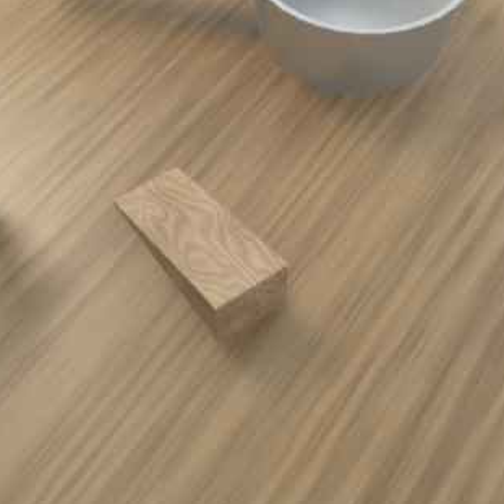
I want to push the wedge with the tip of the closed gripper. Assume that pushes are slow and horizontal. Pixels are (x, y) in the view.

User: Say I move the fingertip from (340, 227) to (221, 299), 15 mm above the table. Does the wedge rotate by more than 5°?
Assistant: Yes
